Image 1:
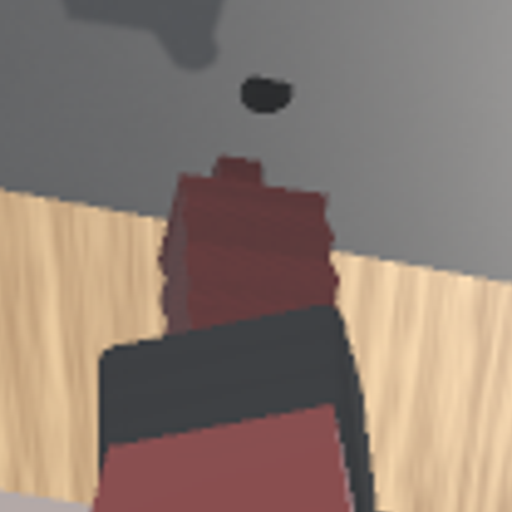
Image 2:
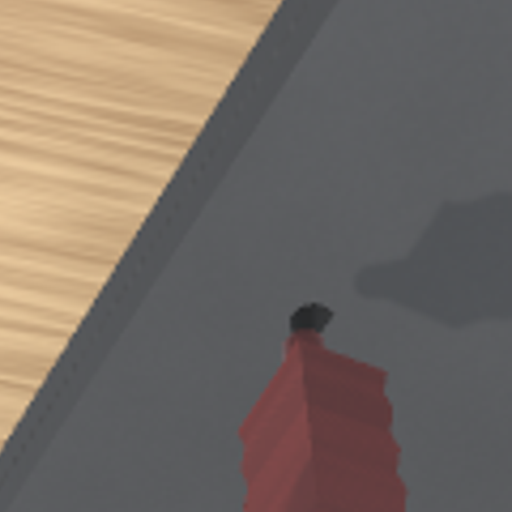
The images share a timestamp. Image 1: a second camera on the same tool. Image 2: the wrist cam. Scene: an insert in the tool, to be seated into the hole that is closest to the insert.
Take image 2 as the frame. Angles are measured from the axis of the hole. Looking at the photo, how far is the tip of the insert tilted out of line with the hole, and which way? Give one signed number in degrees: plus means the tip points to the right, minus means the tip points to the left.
-2°
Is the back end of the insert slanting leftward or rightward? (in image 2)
It slants rightward.
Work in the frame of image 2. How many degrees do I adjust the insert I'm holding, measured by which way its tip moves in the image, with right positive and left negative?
2°
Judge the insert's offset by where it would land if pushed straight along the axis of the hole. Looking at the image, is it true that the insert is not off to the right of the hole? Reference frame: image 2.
Yes
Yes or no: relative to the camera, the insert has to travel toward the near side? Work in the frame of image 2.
No
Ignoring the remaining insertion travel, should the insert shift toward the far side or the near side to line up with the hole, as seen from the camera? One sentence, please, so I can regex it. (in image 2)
It should shift toward the far side.
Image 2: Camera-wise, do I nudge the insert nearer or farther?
farther
